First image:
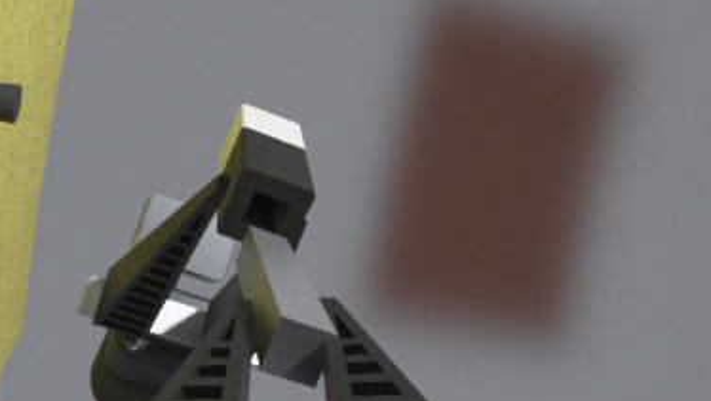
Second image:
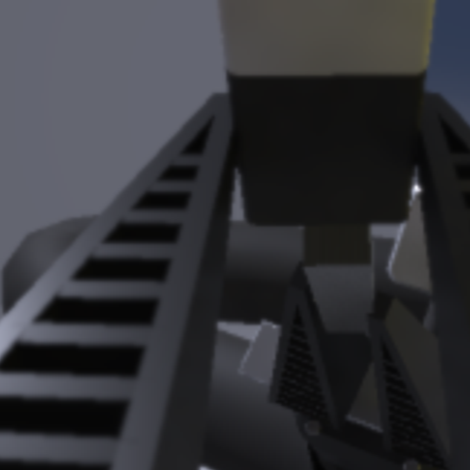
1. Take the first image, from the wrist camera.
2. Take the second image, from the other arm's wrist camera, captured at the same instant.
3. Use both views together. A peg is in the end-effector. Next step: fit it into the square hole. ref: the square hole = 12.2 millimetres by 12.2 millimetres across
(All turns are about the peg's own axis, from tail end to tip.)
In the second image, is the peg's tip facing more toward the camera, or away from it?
toward
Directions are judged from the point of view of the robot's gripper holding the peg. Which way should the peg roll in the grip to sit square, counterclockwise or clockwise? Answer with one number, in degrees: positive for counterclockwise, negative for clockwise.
22.9
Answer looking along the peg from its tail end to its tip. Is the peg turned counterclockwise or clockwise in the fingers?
clockwise
